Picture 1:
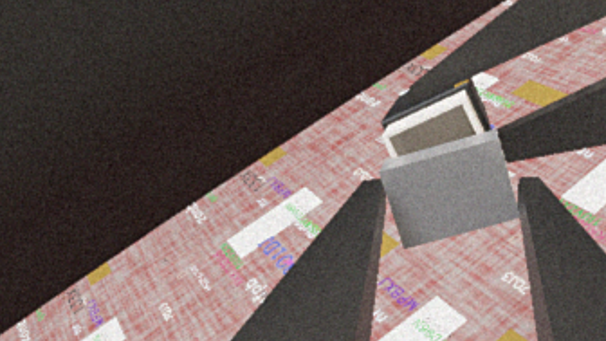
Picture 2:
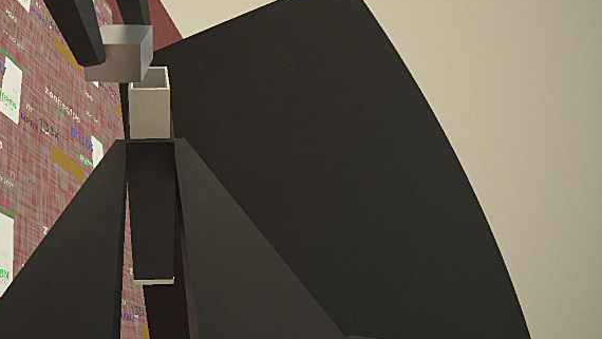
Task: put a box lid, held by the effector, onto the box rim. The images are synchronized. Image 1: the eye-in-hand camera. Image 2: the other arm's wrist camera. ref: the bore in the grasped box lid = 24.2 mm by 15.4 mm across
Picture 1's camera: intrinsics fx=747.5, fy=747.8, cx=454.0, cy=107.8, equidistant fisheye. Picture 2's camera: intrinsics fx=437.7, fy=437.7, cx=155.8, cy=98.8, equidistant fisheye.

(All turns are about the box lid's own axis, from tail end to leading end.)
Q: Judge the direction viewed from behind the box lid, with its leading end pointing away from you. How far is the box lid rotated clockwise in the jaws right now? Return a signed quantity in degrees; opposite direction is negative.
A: -16
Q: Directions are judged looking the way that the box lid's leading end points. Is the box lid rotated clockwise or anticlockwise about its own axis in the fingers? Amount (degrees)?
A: anticlockwise, 16°
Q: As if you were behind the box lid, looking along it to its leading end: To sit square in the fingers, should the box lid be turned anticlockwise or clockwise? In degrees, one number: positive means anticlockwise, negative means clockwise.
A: -16
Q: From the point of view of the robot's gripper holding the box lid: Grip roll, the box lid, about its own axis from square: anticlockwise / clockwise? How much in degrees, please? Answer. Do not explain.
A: anticlockwise, 16°
